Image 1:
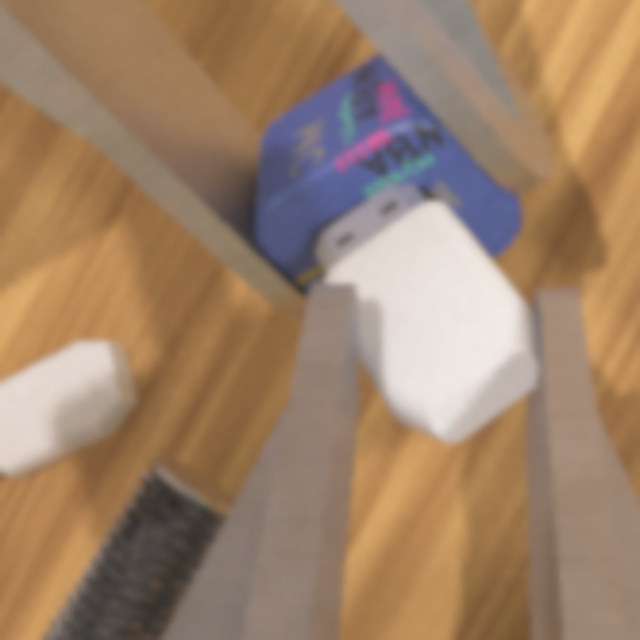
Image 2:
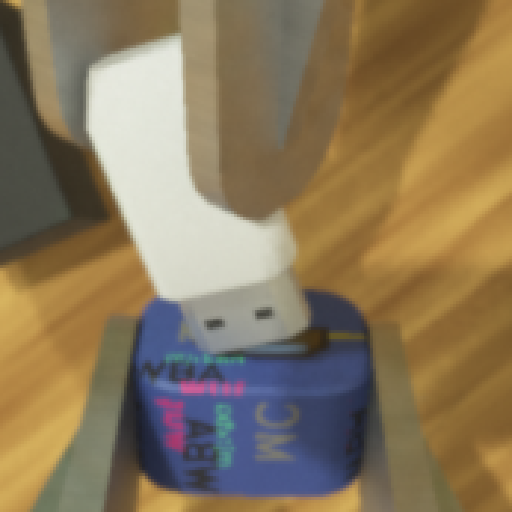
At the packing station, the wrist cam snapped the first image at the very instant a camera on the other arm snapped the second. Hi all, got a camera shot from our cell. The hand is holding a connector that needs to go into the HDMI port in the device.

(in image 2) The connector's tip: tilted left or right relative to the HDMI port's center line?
Right
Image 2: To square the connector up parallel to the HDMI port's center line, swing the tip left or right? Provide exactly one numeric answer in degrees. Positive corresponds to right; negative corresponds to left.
-20
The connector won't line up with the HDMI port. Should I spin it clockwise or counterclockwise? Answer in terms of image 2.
Spin it 8° counterclockwise.
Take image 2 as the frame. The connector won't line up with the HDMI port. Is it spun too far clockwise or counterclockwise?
It's spun 8° too far clockwise.
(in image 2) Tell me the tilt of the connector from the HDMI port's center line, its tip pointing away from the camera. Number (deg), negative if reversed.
0
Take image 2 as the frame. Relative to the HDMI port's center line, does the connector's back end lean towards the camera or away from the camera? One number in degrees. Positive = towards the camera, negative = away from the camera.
0
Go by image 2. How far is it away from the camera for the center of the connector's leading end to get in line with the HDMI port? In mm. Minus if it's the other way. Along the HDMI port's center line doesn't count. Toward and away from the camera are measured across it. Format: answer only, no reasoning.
3.0
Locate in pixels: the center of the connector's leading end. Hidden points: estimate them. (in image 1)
(365, 220)
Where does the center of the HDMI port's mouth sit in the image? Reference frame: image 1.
(373, 225)
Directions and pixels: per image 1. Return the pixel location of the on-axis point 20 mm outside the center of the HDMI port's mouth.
(379, 345)
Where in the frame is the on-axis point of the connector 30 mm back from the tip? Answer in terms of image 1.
(458, 357)
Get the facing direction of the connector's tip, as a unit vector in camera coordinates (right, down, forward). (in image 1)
[-0.34, -0.42, 0.84]
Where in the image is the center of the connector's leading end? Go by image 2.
(253, 337)
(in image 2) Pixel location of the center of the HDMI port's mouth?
(261, 341)
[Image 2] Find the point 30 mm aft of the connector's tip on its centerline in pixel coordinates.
(163, 112)
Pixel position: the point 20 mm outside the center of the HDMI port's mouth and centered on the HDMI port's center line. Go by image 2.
(265, 193)
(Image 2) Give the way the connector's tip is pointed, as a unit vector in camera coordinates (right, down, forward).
[0.32, 0.86, 0.40]
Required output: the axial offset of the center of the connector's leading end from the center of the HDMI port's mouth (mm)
2.5 mm
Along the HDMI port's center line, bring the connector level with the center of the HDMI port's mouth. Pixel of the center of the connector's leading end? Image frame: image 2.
(253, 354)
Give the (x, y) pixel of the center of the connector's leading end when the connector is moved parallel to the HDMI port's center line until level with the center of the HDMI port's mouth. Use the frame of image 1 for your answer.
(364, 206)
